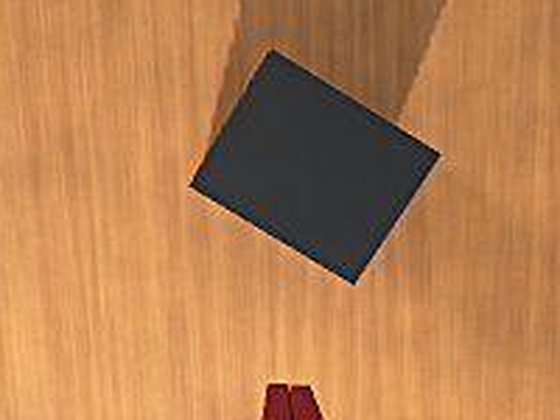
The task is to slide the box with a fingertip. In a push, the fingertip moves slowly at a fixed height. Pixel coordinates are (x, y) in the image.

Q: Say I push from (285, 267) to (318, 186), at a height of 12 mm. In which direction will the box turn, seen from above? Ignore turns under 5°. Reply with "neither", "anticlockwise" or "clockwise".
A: anticlockwise
